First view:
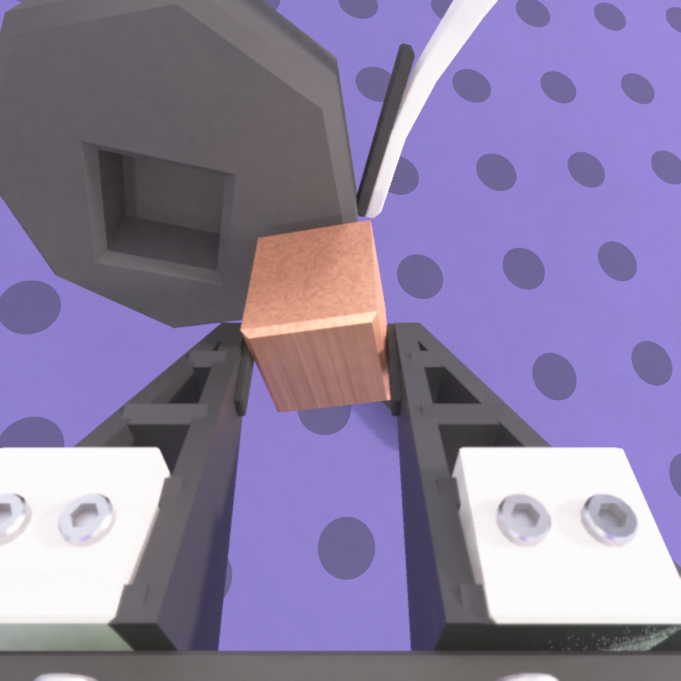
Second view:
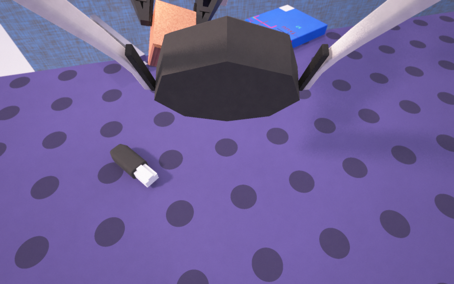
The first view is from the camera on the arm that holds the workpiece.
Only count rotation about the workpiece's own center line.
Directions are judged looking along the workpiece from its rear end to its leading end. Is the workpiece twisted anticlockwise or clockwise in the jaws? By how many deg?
Anticlockwise, 11 degrees
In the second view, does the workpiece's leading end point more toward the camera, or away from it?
Toward
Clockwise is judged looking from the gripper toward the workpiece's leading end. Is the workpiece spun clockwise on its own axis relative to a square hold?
No
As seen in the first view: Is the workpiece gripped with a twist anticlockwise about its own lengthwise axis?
Yes
